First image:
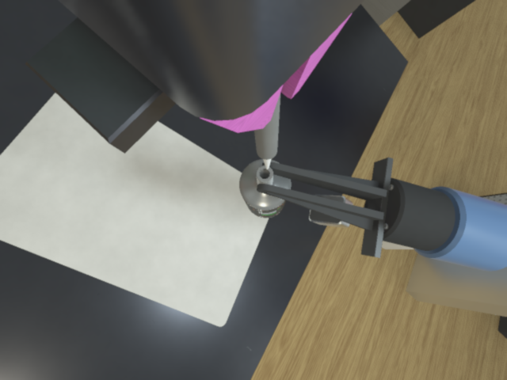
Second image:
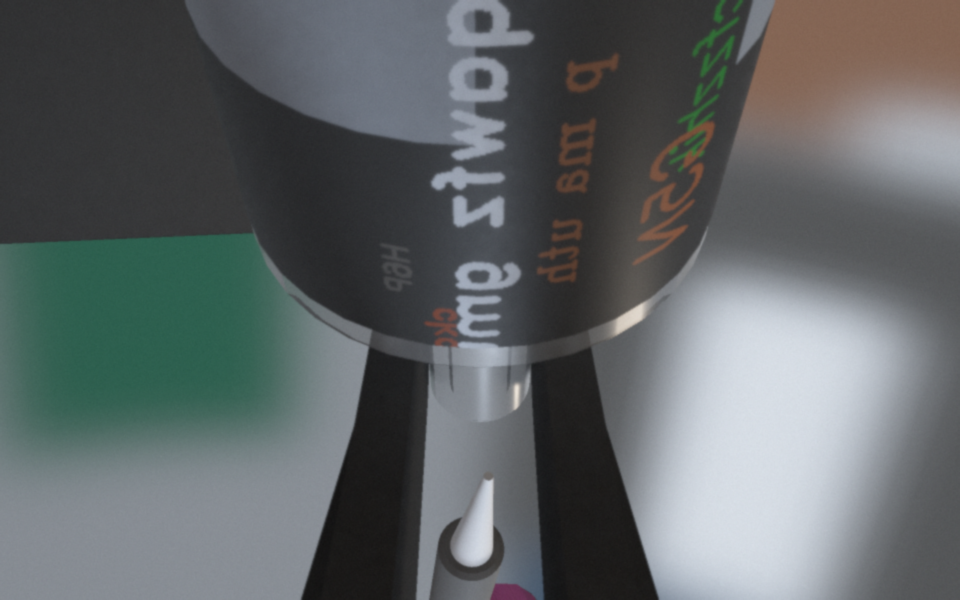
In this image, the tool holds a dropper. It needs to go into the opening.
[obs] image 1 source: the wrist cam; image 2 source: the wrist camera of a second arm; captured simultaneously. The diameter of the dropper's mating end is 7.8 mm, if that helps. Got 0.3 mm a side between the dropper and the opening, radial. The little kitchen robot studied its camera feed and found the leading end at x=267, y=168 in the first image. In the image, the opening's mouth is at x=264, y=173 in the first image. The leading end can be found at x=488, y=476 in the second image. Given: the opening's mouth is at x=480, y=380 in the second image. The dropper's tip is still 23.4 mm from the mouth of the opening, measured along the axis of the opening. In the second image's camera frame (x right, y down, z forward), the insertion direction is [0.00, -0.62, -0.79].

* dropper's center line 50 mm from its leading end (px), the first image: x=266, y=134
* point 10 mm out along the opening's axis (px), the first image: x=264, y=170
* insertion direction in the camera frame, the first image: [0.02, 0.19, 0.98]
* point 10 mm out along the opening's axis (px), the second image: x=480, y=418
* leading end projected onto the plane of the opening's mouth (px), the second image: x=489, y=395
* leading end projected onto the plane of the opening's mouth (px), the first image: x=267, y=176

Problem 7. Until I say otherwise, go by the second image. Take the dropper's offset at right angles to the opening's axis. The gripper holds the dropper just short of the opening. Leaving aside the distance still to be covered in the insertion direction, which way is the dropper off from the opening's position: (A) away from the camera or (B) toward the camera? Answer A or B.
B

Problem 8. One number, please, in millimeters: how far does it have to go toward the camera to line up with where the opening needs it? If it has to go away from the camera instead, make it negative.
-2.4 mm

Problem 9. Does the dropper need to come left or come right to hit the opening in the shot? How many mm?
Left, 1.3 mm

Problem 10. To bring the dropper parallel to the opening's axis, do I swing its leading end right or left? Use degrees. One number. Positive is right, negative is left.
-6

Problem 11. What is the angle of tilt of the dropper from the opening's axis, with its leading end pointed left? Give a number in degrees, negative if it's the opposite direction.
-6

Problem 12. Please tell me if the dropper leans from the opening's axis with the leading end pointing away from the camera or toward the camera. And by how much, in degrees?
toward, 2°

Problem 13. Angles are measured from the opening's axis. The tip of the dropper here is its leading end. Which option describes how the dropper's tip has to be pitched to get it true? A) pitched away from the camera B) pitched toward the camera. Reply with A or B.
A

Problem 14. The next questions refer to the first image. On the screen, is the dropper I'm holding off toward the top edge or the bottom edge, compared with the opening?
bottom

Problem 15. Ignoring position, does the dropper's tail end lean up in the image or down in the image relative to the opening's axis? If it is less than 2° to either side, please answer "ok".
up

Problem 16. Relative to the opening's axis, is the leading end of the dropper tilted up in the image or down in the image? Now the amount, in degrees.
down, 6°
